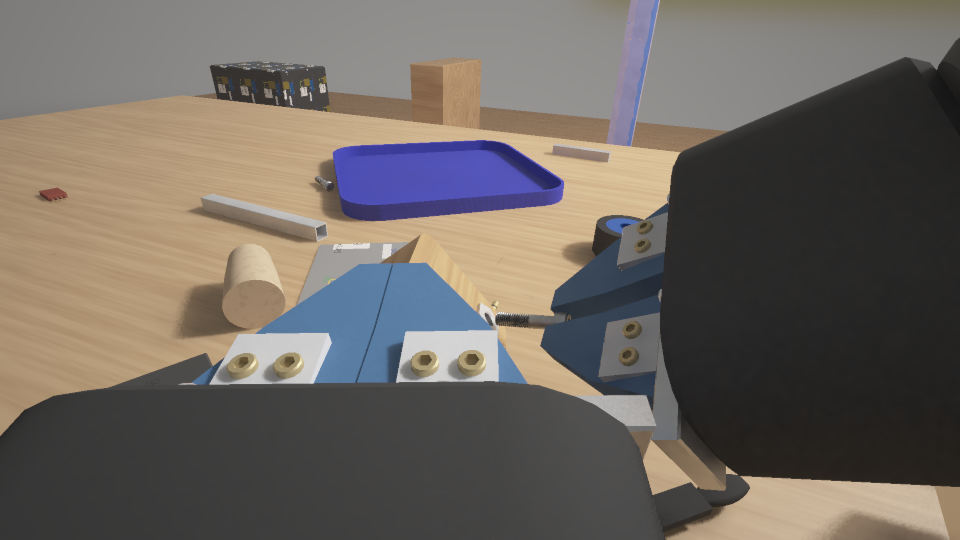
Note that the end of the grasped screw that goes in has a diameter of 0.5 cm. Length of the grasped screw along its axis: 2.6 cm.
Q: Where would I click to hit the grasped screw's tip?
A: (497, 318)
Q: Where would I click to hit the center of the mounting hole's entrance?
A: (489, 318)
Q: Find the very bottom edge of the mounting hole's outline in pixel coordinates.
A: (493, 325)
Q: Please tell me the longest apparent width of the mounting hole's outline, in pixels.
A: 15 px
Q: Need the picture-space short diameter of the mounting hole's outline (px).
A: 5 px
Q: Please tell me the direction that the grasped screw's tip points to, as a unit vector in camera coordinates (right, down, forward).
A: [-0.90, -0.03, 0.43]
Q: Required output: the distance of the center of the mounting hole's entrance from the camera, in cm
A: 16.1 cm
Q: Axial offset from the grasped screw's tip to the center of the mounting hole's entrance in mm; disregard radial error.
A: 2.7 mm
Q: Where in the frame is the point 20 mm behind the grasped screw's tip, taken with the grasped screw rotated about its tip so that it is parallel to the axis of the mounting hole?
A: (545, 291)
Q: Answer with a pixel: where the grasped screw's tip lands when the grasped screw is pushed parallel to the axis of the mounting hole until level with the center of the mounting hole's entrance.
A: (491, 322)
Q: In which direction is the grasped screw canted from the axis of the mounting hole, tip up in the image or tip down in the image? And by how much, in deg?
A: Up, 31°
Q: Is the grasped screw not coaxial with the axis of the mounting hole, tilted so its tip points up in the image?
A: Yes
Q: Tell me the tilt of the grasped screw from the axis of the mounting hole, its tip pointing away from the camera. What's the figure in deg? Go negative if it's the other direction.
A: +6
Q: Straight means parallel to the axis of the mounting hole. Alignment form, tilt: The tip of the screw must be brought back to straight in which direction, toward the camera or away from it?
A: The tip must be brought back 6° toward the camera.
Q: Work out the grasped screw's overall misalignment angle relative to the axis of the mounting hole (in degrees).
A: 32°
